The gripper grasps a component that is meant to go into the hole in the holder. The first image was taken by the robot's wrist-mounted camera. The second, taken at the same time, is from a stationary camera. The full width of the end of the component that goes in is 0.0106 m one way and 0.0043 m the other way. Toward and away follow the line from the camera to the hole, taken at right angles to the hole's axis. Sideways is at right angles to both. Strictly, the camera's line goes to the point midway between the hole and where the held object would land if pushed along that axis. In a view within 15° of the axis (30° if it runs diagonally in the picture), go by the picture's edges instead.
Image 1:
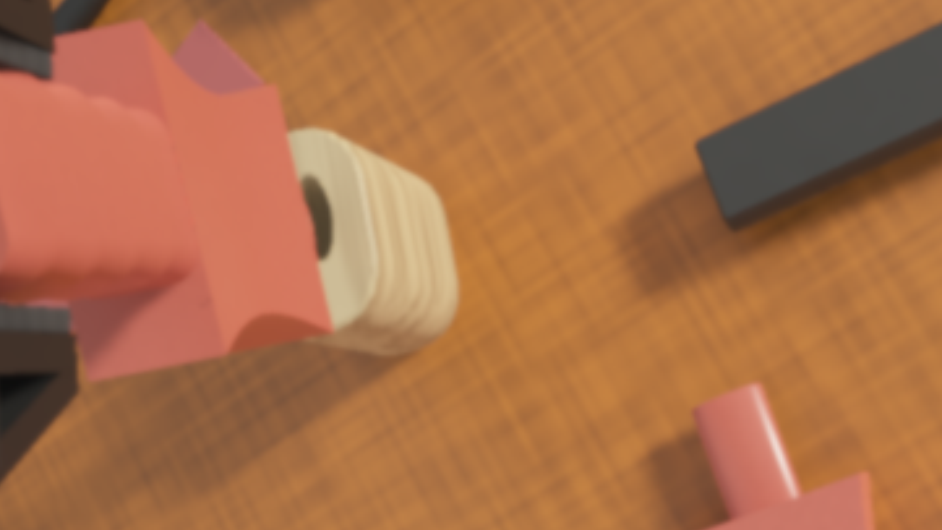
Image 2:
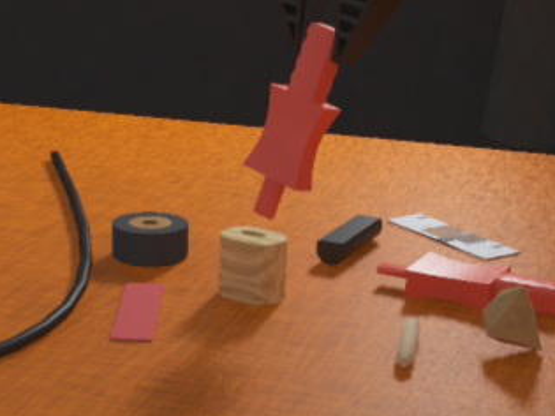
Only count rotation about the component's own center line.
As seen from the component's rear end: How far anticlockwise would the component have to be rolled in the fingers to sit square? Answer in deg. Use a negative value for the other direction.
-9
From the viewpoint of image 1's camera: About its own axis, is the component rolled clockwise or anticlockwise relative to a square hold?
anticlockwise
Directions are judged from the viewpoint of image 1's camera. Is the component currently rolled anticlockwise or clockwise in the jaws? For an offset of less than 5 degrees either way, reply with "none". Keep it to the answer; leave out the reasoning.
anticlockwise
